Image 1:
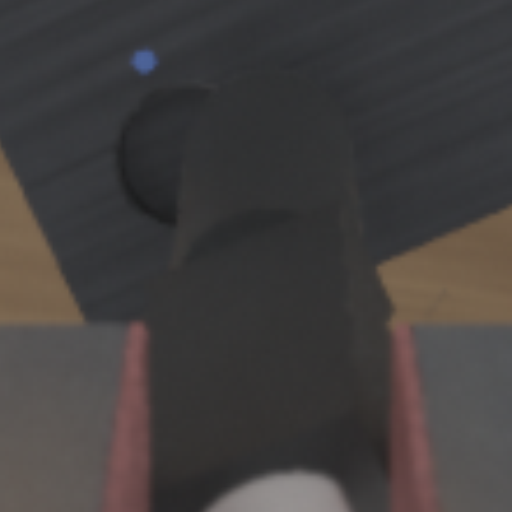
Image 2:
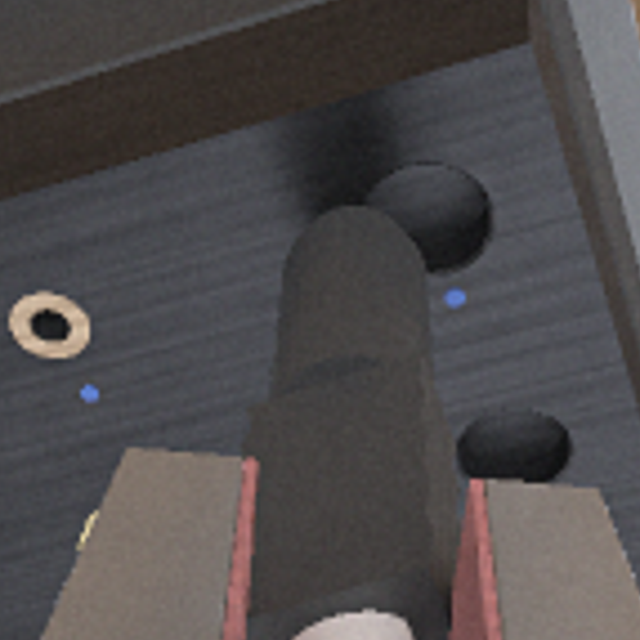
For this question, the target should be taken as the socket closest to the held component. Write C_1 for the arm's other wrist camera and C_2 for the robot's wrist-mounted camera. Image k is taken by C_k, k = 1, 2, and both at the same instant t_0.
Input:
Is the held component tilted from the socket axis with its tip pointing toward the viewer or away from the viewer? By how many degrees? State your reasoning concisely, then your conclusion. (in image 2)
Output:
Tip at [354, 261]
50 mm back along its center line: [350, 510]
If it were straight, that would be at [336, 626]
The difference has a component of 103.5 px toward the viewer
At about 8.66 px/mm, that's 103.5 / 8.66 = 12.0 mm
Its rear end leans asin(12.0 / 50) = 14° that way, so its tip points away from the viewer
Answer: 14° away
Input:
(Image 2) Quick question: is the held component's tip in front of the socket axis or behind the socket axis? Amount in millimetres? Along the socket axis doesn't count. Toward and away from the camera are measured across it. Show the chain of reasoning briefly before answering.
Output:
Tip at [354, 261], socket at [427, 222]
Gap along the axis ≈ 3.9 mm
Pushed straight in, it lands at [356, 239]
Its miss has a component of 18.2 px away from the viewer
Scale that way ≈ 8.15 px/mm
Offset = 18.2 / 8.15 = 2.2 mm
Answer: 2.2 mm behind
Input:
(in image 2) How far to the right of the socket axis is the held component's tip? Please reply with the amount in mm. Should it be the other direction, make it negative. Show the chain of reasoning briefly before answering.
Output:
Tip at [354, 261], socket at [427, 222]
Gap along the axis ≈ 3.9 mm
Pushed straight in, it lands at [356, 239]
Its miss has a component of 71.0 px to the left
Scale that way ≈ 9.68 px/mm
Offset = 71.0 / 9.68 = 7.3 mm
Answer: -7.3
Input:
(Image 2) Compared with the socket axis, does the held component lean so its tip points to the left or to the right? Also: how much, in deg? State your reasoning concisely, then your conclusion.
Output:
Tip at [354, 261]
50 mm back along its center line: [350, 510]
If it were straight, that would be at [336, 626]
The difference has a component of 12.7 px to the right
At about 12.55 px/mm, that's 12.7 / 12.55 = 1.0 mm
Its rear end leans asin(1.0 / 50) = 1° that way, so its tip points to the left
Answer: 1° left
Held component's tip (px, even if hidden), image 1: [269, 130]
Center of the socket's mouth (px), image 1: [190, 158]
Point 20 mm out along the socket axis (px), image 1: [180, 183]
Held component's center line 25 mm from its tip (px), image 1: [269, 236]
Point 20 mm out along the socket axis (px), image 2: [427, 345]
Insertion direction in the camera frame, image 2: [0.02, -0.74, 0.67]
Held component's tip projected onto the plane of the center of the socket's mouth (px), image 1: [269, 127]
